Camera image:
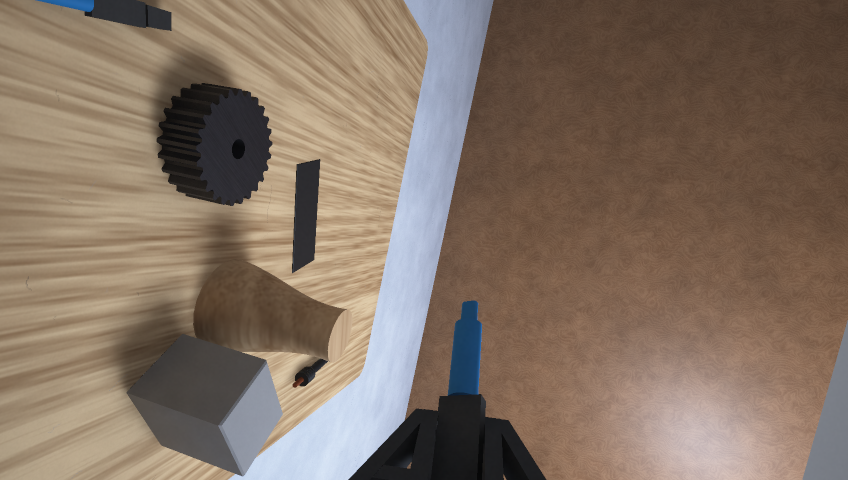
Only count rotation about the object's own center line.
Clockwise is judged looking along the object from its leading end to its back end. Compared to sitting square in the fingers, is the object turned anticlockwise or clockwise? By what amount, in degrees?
20.6 degrees clockwise

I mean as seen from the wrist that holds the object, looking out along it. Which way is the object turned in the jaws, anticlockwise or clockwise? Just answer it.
Anticlockwise

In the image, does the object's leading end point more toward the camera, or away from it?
Away

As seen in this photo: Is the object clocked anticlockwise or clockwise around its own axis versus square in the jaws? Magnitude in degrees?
20.6 degrees anticlockwise
